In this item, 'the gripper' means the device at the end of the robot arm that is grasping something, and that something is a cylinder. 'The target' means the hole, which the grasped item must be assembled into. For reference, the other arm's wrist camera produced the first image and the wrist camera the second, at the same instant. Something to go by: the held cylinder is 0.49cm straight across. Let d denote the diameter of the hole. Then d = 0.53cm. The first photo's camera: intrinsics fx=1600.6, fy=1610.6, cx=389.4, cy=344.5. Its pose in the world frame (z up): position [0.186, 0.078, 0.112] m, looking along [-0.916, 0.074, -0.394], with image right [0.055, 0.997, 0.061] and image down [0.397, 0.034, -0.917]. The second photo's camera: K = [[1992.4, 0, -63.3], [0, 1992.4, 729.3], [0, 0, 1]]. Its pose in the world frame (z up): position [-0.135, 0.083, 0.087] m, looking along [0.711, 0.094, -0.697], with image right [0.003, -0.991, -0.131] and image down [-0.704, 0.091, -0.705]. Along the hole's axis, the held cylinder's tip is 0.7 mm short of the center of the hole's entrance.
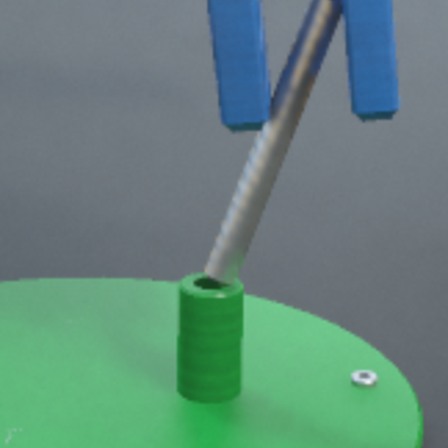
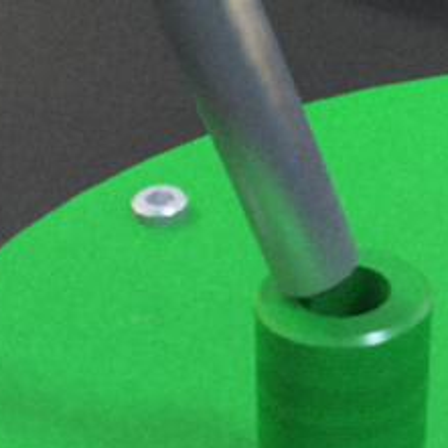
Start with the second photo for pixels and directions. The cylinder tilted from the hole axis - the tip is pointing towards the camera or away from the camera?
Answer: Away
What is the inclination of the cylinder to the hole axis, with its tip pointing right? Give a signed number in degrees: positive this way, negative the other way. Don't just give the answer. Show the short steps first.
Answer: Tip at (321, 277)
10 mm back along its center line: (259, 129)
If it were straight, that would be at (322, 111)
The difference has a component of 62.7 px left
At about 19.48 px/mm, that's 62.7 / 19.48 = 3.2 mm
Its top leans asin(3.2 / 10) = 19° that way, so its tip points right
So: 19
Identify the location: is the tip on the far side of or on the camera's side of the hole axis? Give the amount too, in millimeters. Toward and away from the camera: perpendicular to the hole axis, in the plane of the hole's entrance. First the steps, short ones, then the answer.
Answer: The second photo: tip at (321, 277), hole at (342, 290)
The first photo: tip at (218, 280), hole at (211, 283)
Let g be the gap along the axis, d the offset away from the second photo's camera, and s the offset to the right in the second photo
s ≈ -1.1 mm
In the second photo it looks 0.8 mm out along the axis: 0.84 g + 0.54 d = 0.8
In the first photo it looks 0.5 mm out along the axis: 0.93 g - 0.36 d + 0.07 s = 0.5
Solving: g = 0.7 mm, d = 0.3 mm
So: Far side, 0.3 mm
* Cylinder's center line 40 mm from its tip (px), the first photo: (316, 30)
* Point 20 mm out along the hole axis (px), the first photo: (213, 153)
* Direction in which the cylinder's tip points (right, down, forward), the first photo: [-0.38, 0.86, 0.34]
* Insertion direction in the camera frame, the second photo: [0.13, 0.70, 0.70]
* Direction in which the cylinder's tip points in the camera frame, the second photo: [0.45, 0.63, 0.64]
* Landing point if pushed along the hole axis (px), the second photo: (321, 288)
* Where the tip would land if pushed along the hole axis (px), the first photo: (218, 284)
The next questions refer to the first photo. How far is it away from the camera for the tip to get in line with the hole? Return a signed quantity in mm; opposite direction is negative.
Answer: 0.5
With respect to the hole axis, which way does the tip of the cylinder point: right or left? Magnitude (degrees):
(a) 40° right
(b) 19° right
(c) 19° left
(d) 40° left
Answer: c
